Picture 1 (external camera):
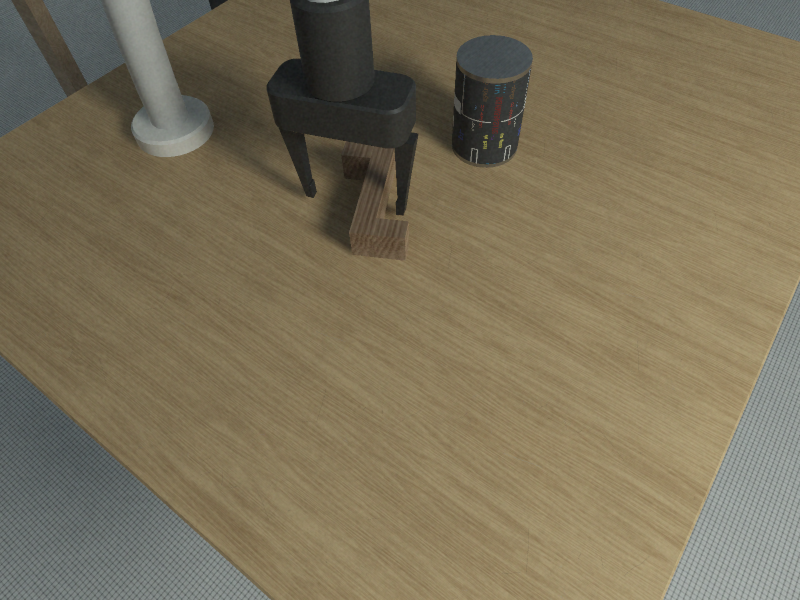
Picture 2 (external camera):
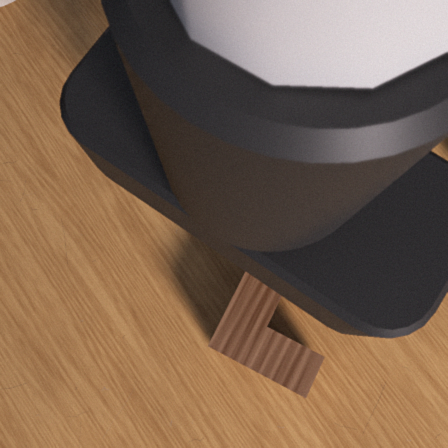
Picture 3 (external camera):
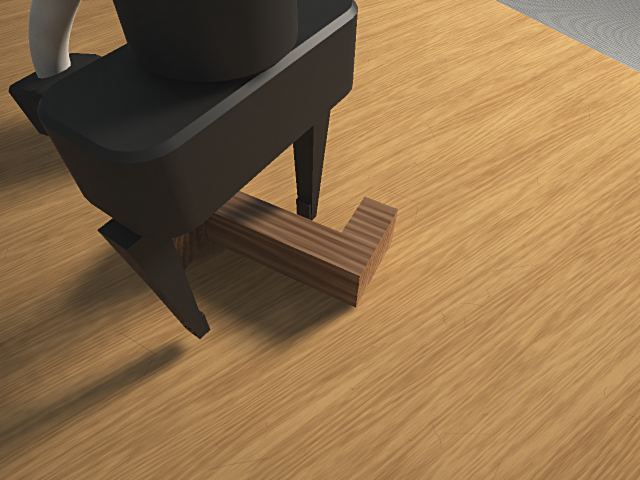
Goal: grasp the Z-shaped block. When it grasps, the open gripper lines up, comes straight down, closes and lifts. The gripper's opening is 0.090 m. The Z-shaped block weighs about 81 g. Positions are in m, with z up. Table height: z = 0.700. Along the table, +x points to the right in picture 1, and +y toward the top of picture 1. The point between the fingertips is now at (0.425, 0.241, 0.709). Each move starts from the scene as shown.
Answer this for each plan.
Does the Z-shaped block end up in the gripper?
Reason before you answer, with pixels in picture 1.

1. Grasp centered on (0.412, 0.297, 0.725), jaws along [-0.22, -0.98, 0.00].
Open fingertips: (332, 183) and (355, 127)
Their height above the table: 0.025 m
Way in: clear.
The fingers overlap it by 0.008 m from their tips.
Width at the pads: 0.021 m
Once gripped, the pads press on it head-on.
Weight: about 81 g
Center of mass: (374, 198), 0.066 m horizontally from the middle of where it's gripped
The pads can hold that.
Answer: Yes

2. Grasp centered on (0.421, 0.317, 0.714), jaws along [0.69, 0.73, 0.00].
Open fingertips: (324, 171) and (383, 130)
Their height above the table: 0.014 m
Way in: clear.
The fingers overlap it by 0.019 m from their tips.
They only catch its edge, so the first finger pushes it aside.
Answer: No

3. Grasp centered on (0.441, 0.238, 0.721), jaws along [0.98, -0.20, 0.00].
Open fingertips: (327, 190) and (414, 201)
Their height above the table: 0.021 m
Way in: clear.
The fingers overlap it by 0.011 m from their tips.
Width at the pads: 0.021 m
Once gripped, the pads press on it head-on.
Weight: about 81 g
Center of mass: (374, 198), 0.003 m horizontally from the middle of where it's gripped
The pads can hold that.
Answer: Yes

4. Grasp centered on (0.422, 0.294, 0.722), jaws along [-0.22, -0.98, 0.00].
Open fingertips: (342, 187) and (365, 131)
Their height above the table: 0.022 m
Way in: clear.
The fingers overlap it by 0.010 m from their tips.
Width at the pads: 0.021 m
Once gripped, the pads press on it head-on.
Weight: about 81 g
Center of mass: (374, 198), 0.060 m horizontally from the middle of where it's gripped
The pads can hold that.
Answer: Yes

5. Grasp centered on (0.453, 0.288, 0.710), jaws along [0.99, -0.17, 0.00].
Open fingertips: (342, 166) and (425, 174)
Their height above the table: 0.010 m
Way in: clear.
The fingers overlap it by 0.023 m from their tips.
Width at the pads: 0.054 m
Once gripped, the pads press on it about 5° from head-on.
Weight: about 81 g
Center of mass: (374, 198), 0.050 m horizontally from the middle of where it's gripped
The pads can hold that.
Answer: Yes

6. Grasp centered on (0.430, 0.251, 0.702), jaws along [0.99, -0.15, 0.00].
Open fingertips: (319, 197) and (403, 204)
Their height above the table: 0.002 m
Way in: clear.
The fingers overlap it by 0.031 m from their tips.
Width at the pads: 0.021 m
Once gripped, the pads press on it head-on.
Weight: about 81 g
Center of mass: (374, 198), 0.009 m horizontally from the middle of where it's gripped
The pads can hold that.
Answer: Yes

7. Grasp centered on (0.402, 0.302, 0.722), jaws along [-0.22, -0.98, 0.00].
Open fingertips: (324, 183) and (347, 127)
Their height above the table: 0.022 m
Way in: clear.
Between the pads: nothing. They close 0.004 m to the side of it.
Answer: No

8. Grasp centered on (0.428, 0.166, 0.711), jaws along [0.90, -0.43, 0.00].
Open fingertips: (315, 243) and (398, 273)
Their height above the table: 0.011 m
Way in: clear.
Between the pads: nothing. They close 0.005 m to the side of it.
Answer: No
